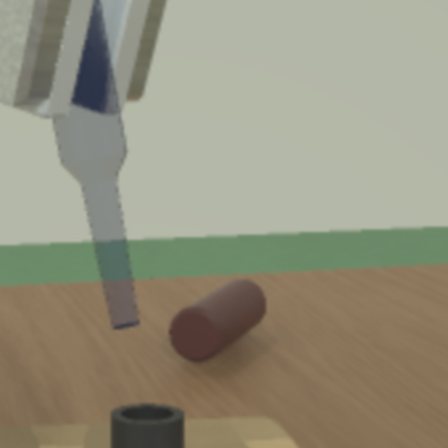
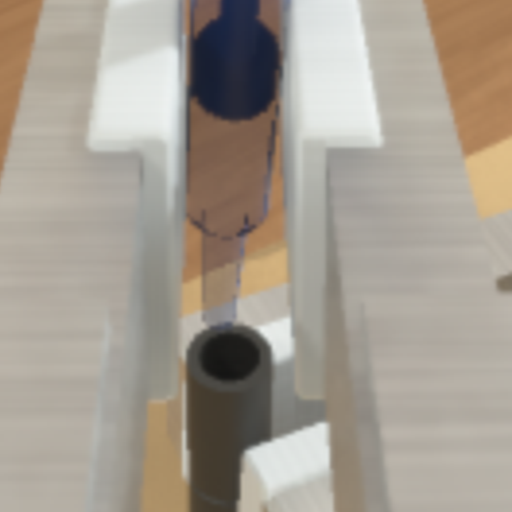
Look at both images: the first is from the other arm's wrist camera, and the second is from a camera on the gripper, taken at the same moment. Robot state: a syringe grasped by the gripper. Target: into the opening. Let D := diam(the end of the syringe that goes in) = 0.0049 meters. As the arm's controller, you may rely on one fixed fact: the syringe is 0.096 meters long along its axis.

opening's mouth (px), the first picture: [147, 413]
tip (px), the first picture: [125, 325]
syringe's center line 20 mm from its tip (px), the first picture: [98, 179]
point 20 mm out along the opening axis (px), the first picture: [147, 270]
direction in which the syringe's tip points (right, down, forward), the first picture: [0.18, 0.94, 0.28]
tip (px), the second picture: [218, 315]
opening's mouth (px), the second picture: [229, 356]
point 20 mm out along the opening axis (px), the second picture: [230, 239]
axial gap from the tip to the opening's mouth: 11.8 mm
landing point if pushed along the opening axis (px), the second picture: [218, 383]
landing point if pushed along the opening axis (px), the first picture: [126, 408]

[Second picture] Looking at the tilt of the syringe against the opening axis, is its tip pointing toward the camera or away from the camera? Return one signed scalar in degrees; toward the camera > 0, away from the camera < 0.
-10

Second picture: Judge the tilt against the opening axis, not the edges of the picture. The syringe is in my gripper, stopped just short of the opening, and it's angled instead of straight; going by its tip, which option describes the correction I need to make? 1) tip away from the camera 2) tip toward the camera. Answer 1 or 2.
2

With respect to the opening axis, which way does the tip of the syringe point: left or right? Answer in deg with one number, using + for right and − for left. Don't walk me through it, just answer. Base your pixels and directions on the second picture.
-2

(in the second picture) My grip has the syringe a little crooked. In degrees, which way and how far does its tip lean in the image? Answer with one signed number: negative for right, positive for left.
2°

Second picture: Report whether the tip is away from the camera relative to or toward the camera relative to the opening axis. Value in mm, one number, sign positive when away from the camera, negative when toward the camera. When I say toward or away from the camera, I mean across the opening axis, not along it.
-3.9

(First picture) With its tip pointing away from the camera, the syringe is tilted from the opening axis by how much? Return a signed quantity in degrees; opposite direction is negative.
-3
